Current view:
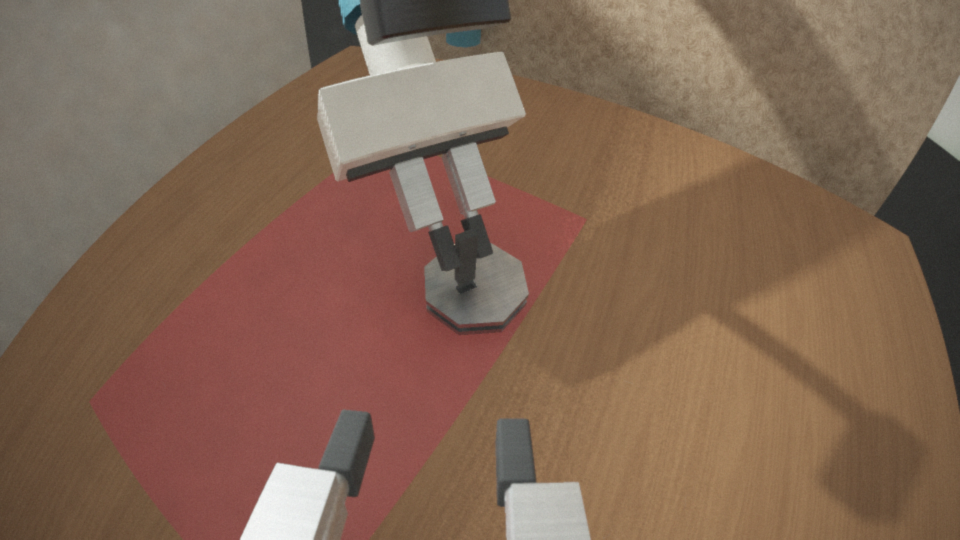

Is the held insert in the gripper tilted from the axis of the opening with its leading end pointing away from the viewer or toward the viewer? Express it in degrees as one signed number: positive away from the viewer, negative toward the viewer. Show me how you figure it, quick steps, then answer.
Leading end at [464, 278]
30 mm back along its center line: [465, 250]
If it were straight, that would be at [465, 250]
The difference has a component of 0.0 px toward the viewer
At about 1.14 px/mm, that's 0.0 / 1.14 = 0.0 mm
Its back end leans asin(0.0 / 30) = 0° that way
=> 0
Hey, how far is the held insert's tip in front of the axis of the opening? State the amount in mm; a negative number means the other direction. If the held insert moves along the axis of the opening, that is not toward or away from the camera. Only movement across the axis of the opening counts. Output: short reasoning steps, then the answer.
Leading end at [464, 278], opening at [466, 286]
Gap along the axis ≈ 5.3 mm
Pushed straight in, it lands at [464, 283]
Its miss has a component of 2.8 px away from the viewer
Scale that way ≈ 1.11 px/mm
Offset = 2.8 / 1.11 = 2.5 mm
=> -2.5
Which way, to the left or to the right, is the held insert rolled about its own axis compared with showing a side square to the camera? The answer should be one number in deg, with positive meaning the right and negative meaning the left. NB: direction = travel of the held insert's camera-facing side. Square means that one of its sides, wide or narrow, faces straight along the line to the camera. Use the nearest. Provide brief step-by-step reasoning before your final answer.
Across its leading end, its midline runs from [456, 282] to [472, 275]
Square to the camera, that would run from [455, 278] to [474, 279]
So it's rolled about 30° to the right
=> 30
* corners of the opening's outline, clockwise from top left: [455, 286], [472, 279], [477, 286], [460, 293]
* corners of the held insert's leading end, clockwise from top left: [454, 278], [470, 272], [475, 278], [458, 285]
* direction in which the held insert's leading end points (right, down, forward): [-0.06, 0.64, 0.77]
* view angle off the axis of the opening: 37°
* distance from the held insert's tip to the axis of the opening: 2.8 mm
